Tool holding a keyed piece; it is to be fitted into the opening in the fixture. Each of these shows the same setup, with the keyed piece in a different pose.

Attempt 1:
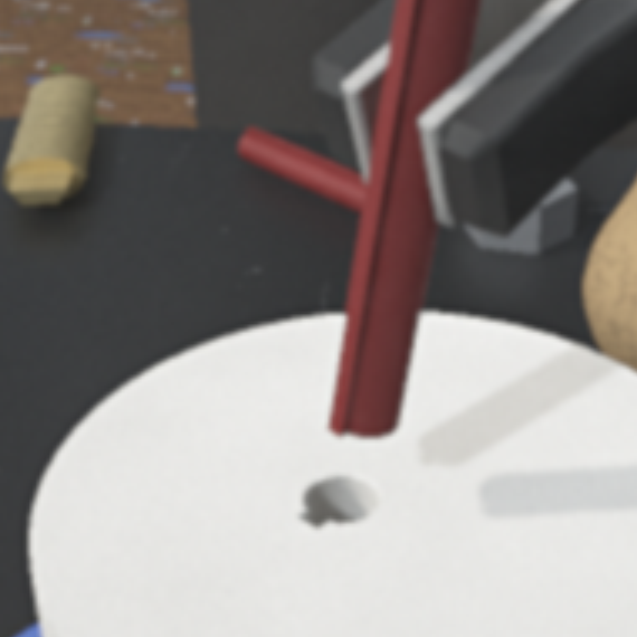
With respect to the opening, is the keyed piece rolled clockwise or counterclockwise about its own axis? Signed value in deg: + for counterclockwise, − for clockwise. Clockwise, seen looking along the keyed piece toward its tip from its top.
-2

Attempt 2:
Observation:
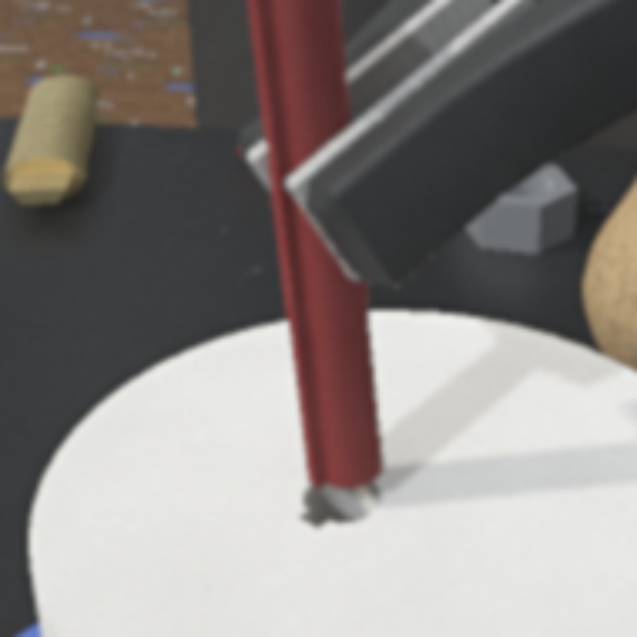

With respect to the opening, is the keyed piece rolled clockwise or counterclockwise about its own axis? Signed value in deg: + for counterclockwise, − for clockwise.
-18

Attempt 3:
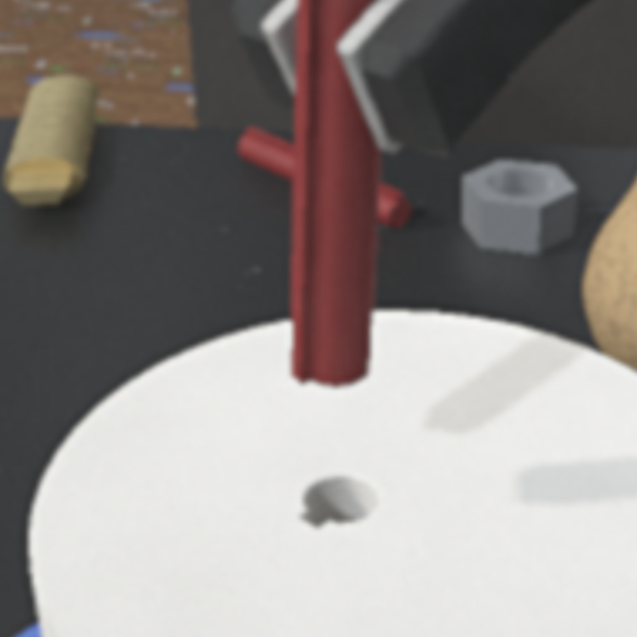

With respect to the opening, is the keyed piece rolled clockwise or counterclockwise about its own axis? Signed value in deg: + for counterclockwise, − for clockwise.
-14

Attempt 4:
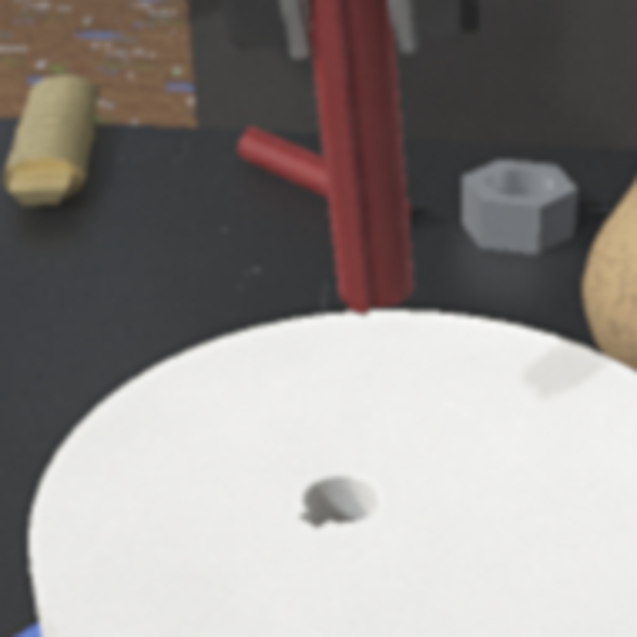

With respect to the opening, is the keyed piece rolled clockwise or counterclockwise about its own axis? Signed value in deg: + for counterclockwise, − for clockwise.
+19

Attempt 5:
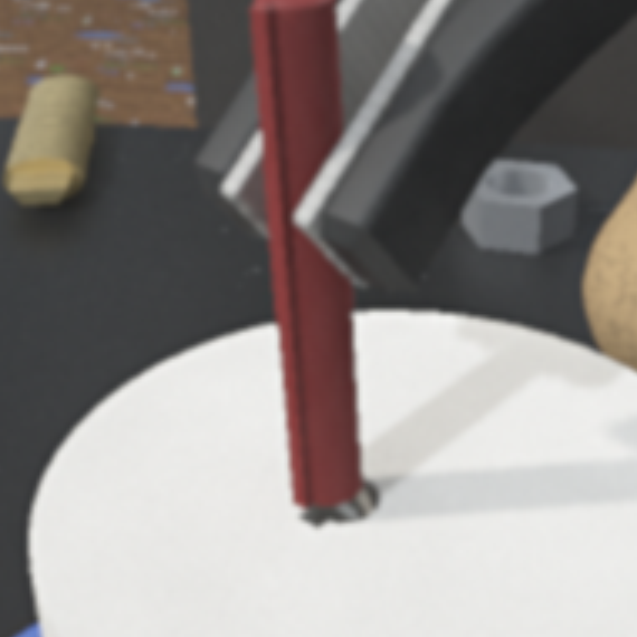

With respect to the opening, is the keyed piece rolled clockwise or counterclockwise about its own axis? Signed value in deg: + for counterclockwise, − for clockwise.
0

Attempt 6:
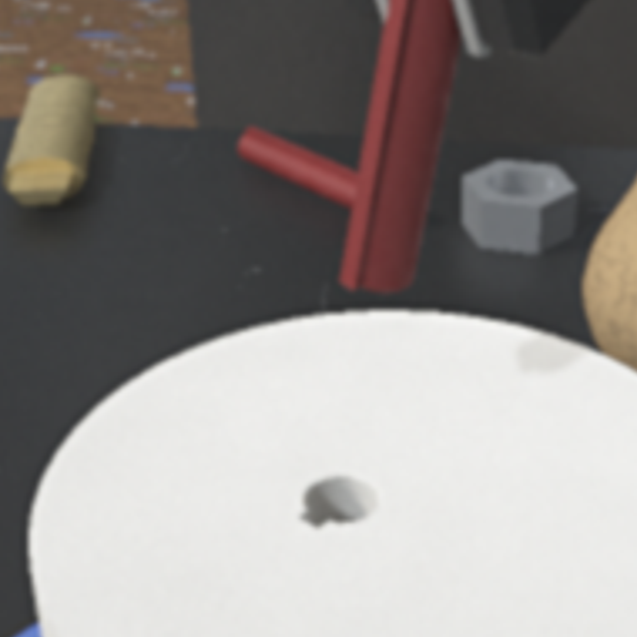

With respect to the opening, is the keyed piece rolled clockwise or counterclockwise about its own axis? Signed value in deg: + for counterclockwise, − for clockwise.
0
